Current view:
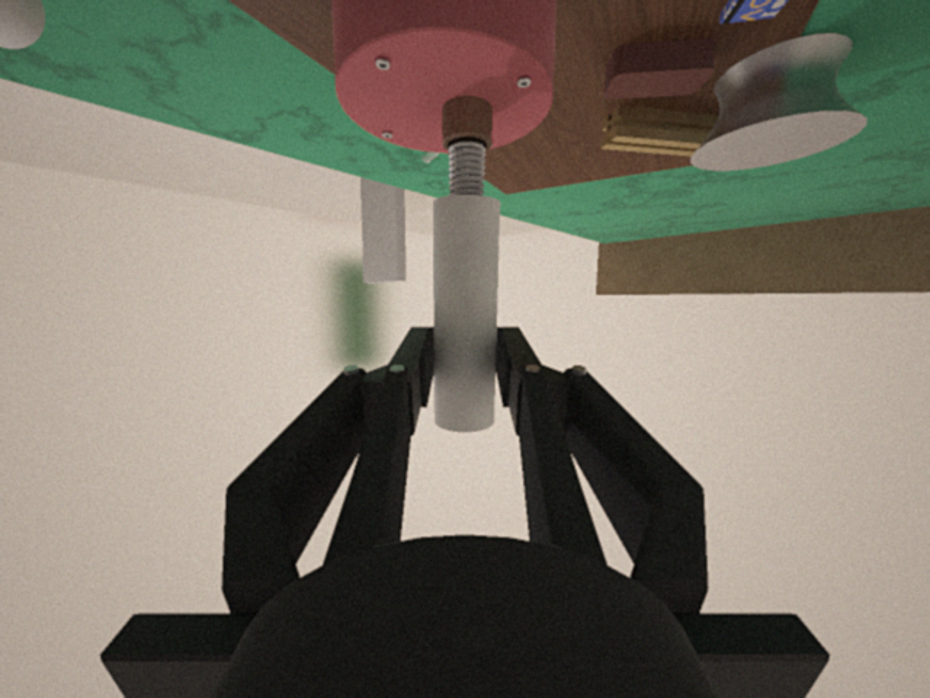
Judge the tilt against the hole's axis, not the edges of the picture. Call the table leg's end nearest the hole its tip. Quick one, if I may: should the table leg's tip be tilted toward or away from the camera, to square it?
Away
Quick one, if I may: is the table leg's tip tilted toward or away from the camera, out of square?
Toward
